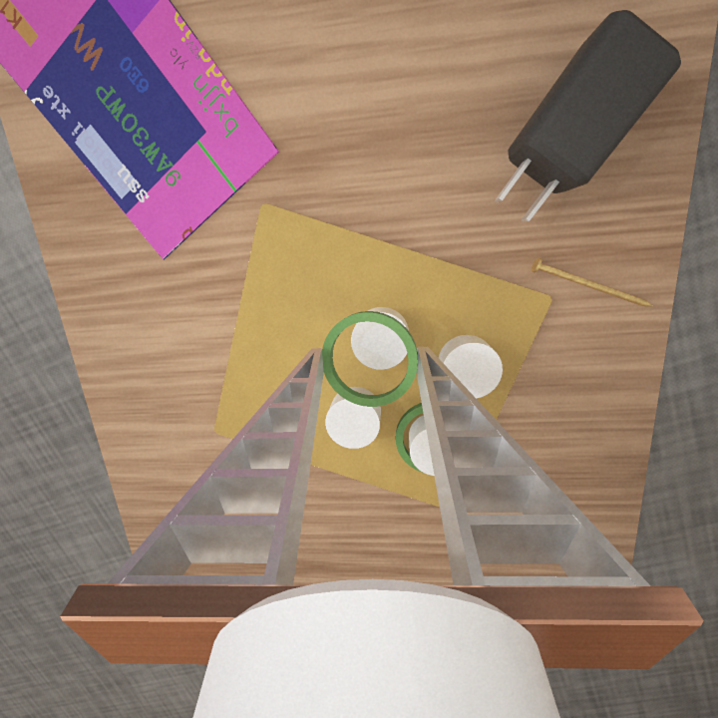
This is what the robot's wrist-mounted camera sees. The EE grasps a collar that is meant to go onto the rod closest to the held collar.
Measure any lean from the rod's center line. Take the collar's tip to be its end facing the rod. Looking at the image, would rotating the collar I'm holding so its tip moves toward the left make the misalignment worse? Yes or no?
No
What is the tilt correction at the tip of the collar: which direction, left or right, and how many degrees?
Left, 6°
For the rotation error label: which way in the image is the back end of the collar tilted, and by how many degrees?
Left, 6°
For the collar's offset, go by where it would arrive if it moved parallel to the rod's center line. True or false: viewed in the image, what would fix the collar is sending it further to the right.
True
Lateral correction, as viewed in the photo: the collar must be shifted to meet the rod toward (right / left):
Right
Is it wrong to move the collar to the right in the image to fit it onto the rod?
No
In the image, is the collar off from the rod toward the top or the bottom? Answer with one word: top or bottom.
bottom
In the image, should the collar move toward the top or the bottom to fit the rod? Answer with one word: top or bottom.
top
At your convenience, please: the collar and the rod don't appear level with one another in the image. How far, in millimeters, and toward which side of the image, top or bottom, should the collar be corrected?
Toward the top, 4.4 mm
